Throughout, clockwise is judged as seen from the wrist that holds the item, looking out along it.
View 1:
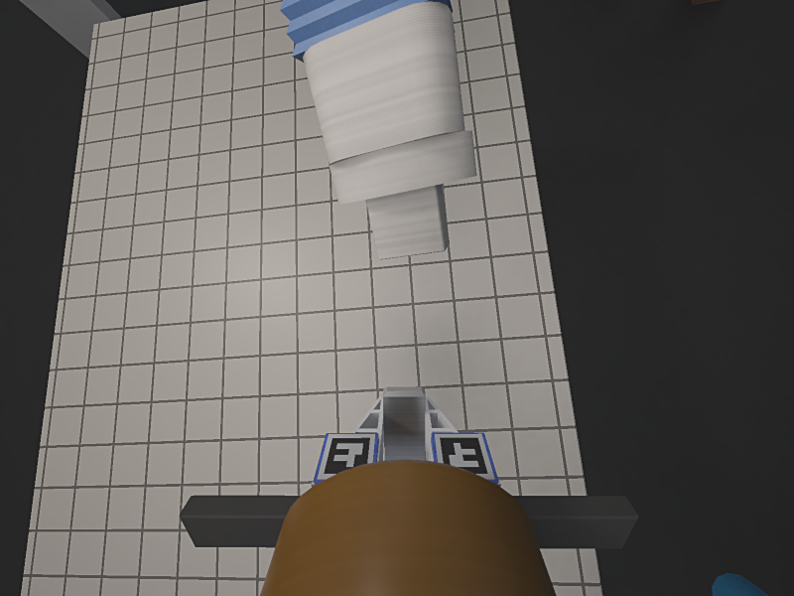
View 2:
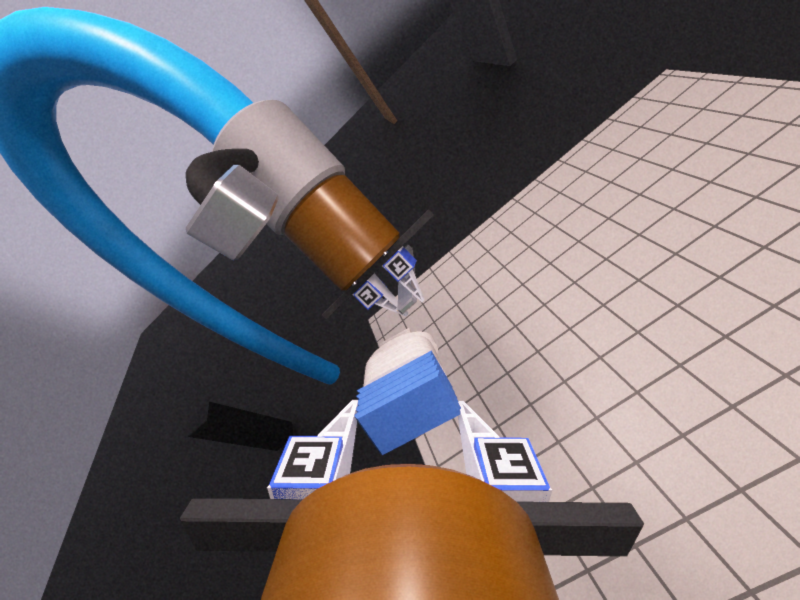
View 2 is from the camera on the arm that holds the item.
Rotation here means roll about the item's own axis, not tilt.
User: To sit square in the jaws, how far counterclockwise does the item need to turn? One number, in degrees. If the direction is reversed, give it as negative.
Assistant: -28.7
